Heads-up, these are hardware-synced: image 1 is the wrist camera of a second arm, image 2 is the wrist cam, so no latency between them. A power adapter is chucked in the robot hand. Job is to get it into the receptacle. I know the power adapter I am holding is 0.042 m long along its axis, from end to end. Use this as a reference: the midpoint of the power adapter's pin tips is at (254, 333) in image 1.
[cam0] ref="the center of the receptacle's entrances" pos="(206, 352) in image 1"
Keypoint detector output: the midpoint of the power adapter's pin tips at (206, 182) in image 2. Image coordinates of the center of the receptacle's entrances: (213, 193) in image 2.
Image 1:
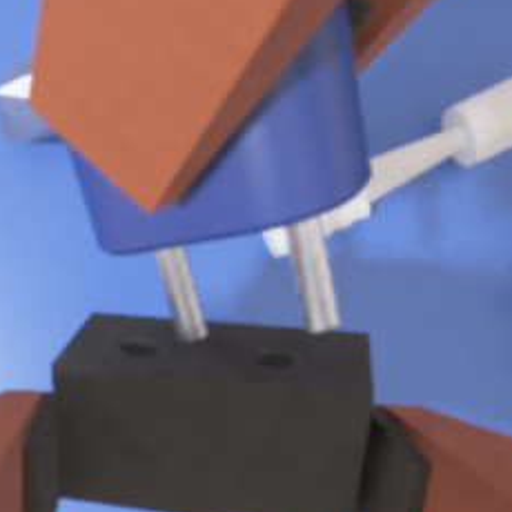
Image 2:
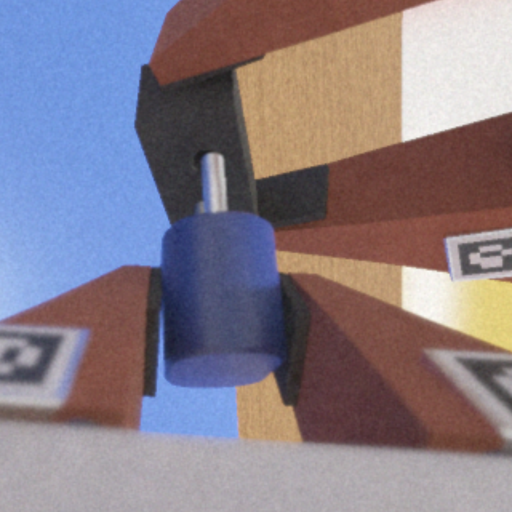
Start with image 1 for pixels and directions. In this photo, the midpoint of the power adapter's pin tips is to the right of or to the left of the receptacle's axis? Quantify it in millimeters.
6.4 mm right
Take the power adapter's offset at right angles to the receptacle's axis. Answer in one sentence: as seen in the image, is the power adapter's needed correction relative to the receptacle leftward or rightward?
Its needed correction is leftward.
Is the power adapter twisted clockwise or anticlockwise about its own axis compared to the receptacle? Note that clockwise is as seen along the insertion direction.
Clockwise
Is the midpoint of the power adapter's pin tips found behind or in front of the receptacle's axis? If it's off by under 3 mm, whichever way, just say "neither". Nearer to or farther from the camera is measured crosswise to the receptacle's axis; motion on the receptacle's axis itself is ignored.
neither
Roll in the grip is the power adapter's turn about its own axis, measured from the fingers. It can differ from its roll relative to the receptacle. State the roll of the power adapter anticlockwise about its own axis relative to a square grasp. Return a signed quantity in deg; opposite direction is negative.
-1
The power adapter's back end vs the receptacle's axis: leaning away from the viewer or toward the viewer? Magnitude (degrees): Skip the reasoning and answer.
1° away
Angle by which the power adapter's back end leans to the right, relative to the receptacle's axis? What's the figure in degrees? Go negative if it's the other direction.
-17
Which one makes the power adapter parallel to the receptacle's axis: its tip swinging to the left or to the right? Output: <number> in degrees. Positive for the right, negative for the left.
-17
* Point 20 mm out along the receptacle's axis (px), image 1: (214, 207)
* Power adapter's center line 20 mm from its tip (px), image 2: (213, 267)
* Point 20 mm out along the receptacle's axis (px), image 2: (213, 259)
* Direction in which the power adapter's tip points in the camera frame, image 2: [-0.01, -0.95, 0.32]
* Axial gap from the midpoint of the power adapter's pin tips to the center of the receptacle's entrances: 3.3 mm
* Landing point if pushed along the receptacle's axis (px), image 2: (206, 172)
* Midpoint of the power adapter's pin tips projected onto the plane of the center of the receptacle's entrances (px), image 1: (252, 355)
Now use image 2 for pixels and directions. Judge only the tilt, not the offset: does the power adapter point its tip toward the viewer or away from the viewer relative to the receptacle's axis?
Toward
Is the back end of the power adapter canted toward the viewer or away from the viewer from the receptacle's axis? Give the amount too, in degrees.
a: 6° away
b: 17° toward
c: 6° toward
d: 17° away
d
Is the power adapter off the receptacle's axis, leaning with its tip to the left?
Yes
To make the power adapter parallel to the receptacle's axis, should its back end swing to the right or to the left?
Left
